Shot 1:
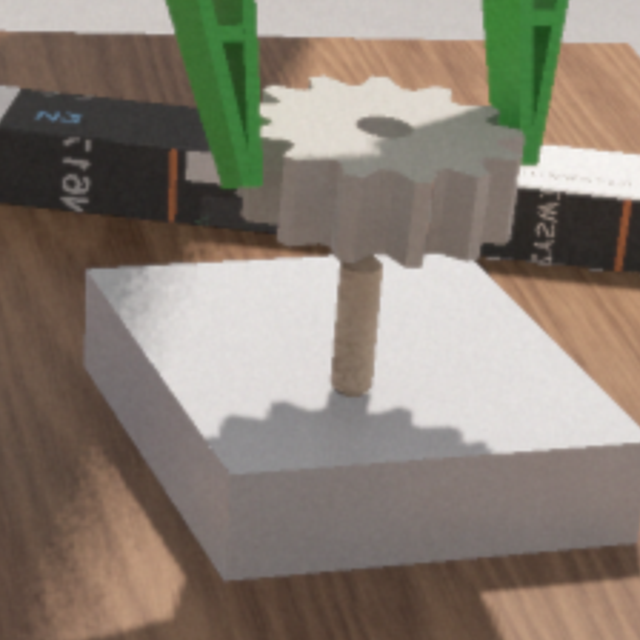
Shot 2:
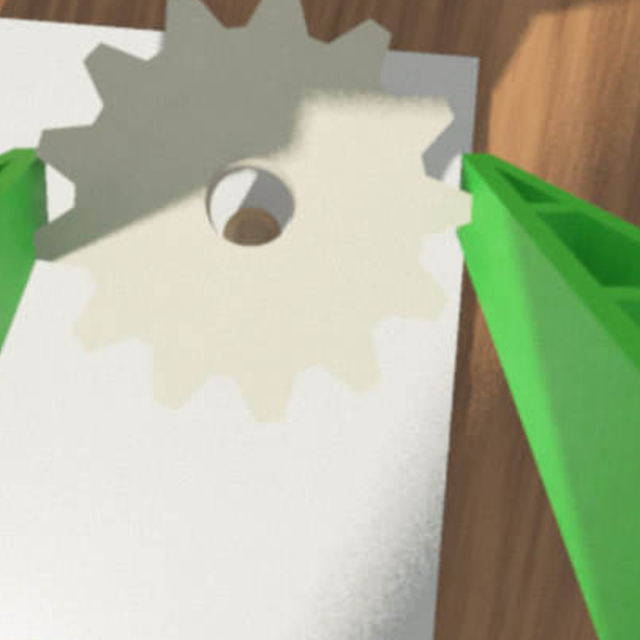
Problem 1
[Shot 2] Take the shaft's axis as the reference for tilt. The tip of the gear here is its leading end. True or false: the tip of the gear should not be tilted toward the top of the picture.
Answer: False
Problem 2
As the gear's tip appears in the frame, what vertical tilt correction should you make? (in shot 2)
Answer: Tip tilted up
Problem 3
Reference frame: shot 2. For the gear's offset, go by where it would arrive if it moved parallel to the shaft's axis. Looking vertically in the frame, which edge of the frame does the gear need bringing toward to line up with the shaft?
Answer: The bottom edge
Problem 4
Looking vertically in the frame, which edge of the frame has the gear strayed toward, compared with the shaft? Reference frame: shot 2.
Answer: The top edge
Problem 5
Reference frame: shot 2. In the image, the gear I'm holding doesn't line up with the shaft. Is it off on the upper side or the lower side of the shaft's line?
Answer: upper
